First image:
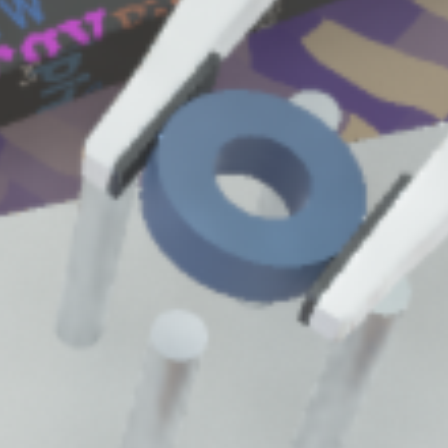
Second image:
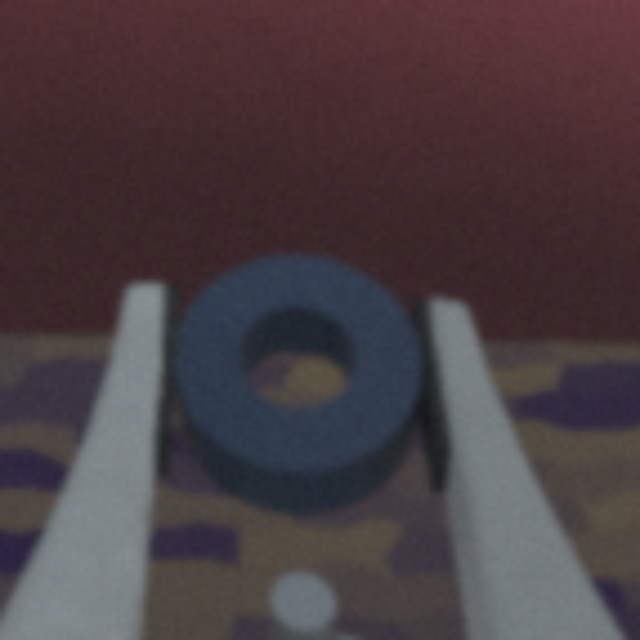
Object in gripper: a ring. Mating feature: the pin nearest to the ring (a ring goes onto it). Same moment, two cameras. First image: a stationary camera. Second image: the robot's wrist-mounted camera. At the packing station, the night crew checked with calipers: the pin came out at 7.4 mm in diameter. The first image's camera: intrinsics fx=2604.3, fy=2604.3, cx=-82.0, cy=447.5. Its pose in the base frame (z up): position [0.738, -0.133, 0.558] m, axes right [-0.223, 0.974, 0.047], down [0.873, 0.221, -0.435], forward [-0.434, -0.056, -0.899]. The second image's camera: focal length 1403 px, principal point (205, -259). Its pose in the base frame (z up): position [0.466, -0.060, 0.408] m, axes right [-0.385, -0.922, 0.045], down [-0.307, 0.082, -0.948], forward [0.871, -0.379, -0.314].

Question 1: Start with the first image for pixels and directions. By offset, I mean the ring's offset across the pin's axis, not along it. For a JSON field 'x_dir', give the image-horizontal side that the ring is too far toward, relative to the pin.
right
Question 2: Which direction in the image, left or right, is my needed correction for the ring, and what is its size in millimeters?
Left, 3.2 mm
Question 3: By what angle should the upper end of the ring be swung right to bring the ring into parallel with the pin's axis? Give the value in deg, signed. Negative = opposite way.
-8
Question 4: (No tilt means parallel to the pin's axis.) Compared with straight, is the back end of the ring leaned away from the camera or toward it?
Away from the camera
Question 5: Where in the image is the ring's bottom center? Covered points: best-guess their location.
(242, 214)
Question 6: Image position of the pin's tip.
(179, 335)
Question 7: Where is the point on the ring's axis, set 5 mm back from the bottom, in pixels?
(256, 189)
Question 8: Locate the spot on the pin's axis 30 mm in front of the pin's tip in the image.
(213, 215)
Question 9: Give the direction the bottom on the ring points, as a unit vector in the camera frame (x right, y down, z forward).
[-0.22, 0.52, 0.82]
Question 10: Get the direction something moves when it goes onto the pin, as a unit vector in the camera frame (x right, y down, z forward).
[-0.05, 0.43, 0.90]
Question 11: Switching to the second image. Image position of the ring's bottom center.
(297, 400)
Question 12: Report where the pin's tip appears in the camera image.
(303, 600)
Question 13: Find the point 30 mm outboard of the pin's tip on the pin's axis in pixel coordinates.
(321, 392)
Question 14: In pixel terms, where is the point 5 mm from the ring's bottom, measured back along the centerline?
(297, 370)
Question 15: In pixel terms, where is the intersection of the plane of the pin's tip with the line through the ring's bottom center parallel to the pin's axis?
(279, 614)
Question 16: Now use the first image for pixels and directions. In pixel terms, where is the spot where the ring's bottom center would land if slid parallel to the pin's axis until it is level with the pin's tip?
(204, 336)
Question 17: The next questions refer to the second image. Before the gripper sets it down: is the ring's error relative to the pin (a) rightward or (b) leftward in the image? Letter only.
b
